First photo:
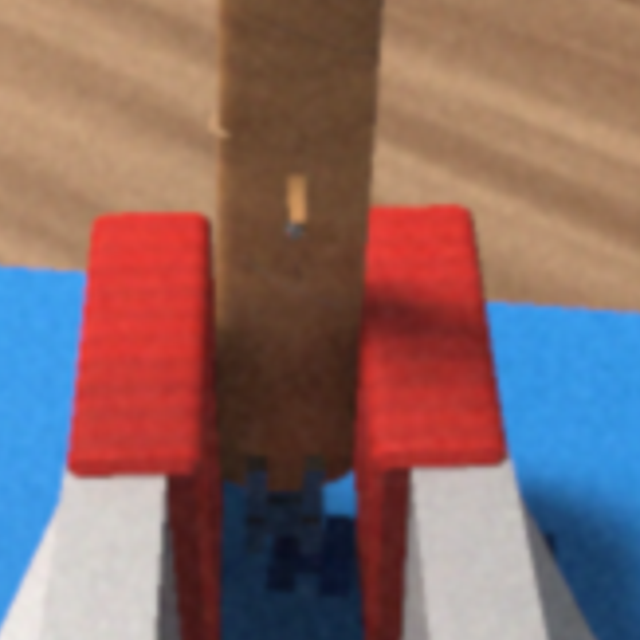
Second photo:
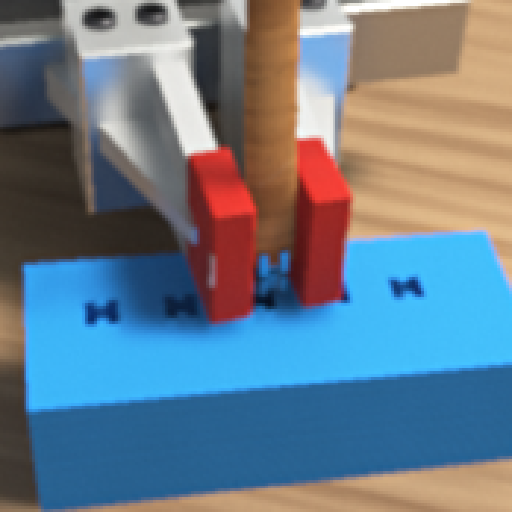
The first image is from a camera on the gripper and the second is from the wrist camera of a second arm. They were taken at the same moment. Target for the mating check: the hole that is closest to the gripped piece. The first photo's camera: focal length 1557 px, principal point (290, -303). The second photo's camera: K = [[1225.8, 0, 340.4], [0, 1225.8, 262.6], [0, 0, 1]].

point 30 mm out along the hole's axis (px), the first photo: (307, 195)
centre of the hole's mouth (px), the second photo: (257, 299)
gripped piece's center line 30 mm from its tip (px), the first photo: (295, 144)
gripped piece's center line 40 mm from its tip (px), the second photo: (272, 55)
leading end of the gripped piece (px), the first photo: (281, 519)

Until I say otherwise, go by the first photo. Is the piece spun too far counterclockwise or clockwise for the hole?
Counterclockwise

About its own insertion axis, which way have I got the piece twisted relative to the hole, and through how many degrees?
Counterclockwise, through 6.7 degrees.
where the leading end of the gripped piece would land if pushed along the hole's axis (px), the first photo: (282, 548)
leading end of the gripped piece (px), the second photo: (269, 284)

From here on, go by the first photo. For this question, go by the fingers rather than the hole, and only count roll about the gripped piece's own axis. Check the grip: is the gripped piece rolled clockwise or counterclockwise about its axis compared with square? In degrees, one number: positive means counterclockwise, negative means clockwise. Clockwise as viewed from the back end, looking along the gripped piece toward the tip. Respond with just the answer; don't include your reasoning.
0.0

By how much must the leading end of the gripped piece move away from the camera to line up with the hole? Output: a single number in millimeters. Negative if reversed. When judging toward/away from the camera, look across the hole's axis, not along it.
-0.2
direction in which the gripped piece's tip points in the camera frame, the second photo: [-0.05, 0.74, 0.68]
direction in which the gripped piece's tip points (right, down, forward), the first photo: [-0.02, 0.85, 0.52]
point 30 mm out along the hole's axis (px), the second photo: (266, 136)

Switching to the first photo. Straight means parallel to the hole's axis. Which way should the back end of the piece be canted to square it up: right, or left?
It should be canted left.
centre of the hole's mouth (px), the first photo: (311, 552)

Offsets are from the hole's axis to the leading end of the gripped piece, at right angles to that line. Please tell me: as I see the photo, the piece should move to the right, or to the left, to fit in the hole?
To the right

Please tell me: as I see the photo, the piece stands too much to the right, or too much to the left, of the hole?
Too much to the left
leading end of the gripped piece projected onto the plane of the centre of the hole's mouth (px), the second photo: (268, 299)
